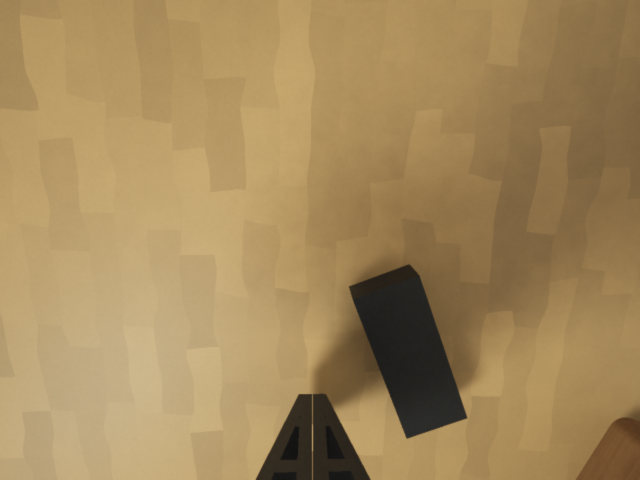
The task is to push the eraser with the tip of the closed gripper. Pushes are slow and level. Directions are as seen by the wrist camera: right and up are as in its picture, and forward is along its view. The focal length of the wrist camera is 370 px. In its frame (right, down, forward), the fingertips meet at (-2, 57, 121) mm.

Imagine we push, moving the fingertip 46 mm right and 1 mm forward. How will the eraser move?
It slides, and turns counterclockwise by about 40° (seen from above).

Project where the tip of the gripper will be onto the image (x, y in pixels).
(450, 412)

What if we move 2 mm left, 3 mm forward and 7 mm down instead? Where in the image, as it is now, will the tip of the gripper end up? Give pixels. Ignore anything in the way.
(306, 430)
